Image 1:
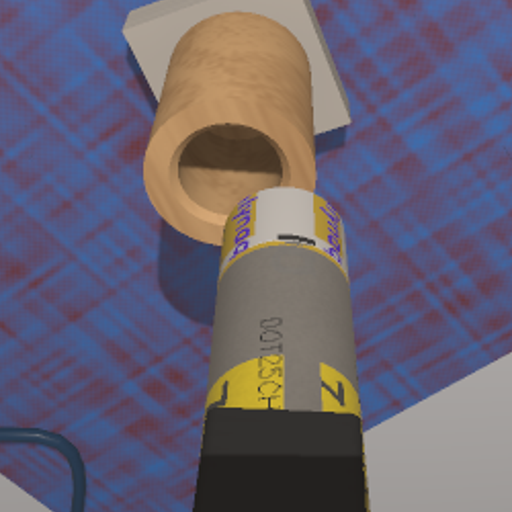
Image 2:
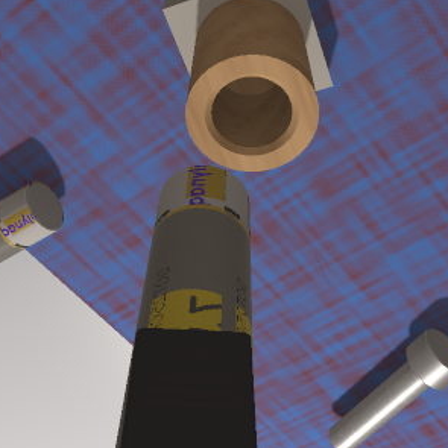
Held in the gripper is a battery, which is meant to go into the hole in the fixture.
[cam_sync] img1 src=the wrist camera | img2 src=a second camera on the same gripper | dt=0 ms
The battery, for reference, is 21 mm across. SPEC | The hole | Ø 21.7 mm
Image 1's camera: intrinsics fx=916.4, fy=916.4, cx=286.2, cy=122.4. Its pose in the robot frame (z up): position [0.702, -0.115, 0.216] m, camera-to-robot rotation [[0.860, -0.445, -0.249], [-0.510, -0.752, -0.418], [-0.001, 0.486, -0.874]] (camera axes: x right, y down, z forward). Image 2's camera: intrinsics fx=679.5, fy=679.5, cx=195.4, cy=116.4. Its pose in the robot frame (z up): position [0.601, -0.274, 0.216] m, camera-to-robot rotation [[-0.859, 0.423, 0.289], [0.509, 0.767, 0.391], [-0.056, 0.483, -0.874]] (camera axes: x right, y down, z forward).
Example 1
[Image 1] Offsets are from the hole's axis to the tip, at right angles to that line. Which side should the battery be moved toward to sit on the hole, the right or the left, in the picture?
left

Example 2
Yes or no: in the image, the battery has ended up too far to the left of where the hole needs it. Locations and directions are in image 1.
No
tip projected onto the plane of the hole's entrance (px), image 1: (284, 147)
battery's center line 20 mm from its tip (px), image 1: (283, 314)
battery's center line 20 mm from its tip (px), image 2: (199, 259)

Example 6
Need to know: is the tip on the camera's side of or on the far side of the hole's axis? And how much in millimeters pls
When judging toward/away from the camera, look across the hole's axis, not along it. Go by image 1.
7.5 mm to the camera's side

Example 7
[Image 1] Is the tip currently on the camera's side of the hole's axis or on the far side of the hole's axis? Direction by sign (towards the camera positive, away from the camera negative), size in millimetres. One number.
7.5
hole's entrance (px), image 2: (251, 115)
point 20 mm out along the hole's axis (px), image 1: (223, 234)
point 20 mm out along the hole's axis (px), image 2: (253, 156)
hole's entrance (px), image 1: (229, 176)
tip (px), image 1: (283, 236)
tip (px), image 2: (204, 202)
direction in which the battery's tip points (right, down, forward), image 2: [0.06, -0.48, 0.87]
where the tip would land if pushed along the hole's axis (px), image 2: (209, 136)

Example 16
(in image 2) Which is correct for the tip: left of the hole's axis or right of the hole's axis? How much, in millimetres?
11.2 mm left

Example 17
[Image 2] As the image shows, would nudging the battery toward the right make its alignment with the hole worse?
No
